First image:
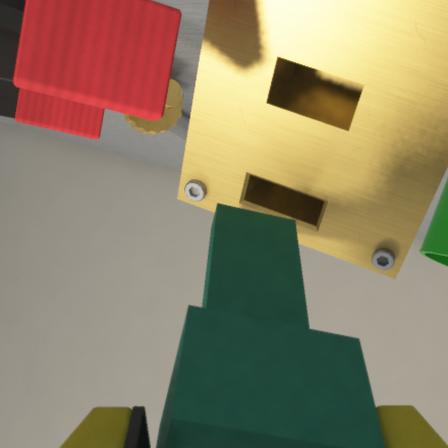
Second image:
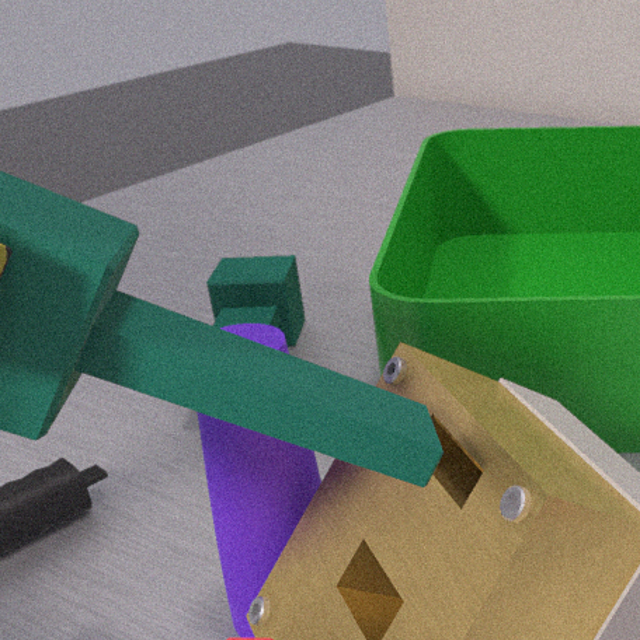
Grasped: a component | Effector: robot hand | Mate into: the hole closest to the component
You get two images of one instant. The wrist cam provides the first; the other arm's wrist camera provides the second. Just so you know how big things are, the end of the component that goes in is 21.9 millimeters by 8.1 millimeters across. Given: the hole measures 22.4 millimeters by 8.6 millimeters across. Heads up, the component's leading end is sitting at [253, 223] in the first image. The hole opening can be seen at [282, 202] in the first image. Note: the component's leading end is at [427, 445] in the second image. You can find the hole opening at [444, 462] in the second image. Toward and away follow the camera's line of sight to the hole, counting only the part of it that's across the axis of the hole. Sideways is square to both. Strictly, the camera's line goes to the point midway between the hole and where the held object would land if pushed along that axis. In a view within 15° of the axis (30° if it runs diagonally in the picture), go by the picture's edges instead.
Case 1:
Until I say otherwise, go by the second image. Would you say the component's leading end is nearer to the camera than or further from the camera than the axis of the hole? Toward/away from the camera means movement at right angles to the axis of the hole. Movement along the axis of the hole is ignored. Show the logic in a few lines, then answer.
The second image: tip at [427, 445], hole at [444, 462]
The first image: tip at [253, 223], hole at [282, 202]
Let g be the gap along the axis, d the offset away from the second image's camera, and s the offset downward in the second image
s ≈ -2.2 mm
In the second image it looks 4.0 mm out along the axis: 0.81 g + 0.58 d = 4.0
In the first image it looks -3.9 mm across the axis (right is positive): 0.84 d - 0.54 s = -3.9
Solving: g = 9.3 mm, d = -6.1 mm
Answer: nearer

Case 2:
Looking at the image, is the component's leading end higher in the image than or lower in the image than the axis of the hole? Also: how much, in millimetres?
higher, 2.2 mm

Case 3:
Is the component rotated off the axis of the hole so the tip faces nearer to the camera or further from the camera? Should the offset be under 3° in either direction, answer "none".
nearer
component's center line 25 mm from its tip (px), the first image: [253, 273]
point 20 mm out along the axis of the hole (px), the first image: [261, 236]
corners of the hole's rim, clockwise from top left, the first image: [248, 176], [323, 202], [315, 228], [242, 201]
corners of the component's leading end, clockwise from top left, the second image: [428, 410], [443, 452], [427, 484], [413, 439]
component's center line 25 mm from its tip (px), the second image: [303, 401]
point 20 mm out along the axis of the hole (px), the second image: [362, 436]
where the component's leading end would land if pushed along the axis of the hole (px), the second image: [464, 457]
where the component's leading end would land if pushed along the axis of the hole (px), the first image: [262, 208]
